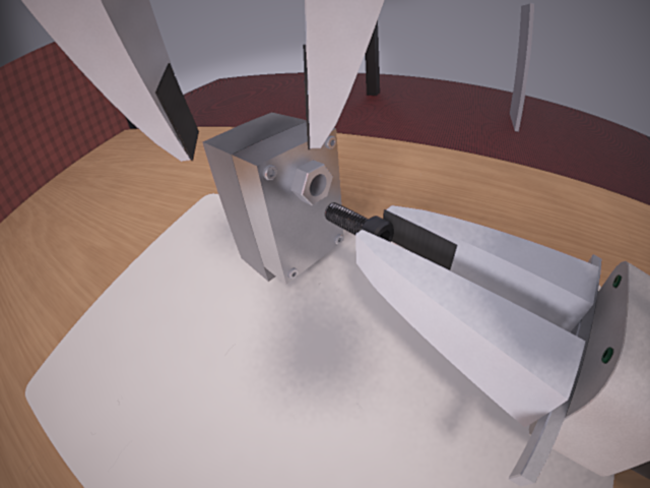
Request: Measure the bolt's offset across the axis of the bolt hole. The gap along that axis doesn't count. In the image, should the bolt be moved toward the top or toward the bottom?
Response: Top
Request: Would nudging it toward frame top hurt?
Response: No
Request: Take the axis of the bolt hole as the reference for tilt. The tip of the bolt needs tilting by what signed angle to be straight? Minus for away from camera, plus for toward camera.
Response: +5°
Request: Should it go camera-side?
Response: Yes.
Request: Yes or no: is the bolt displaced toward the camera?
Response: No
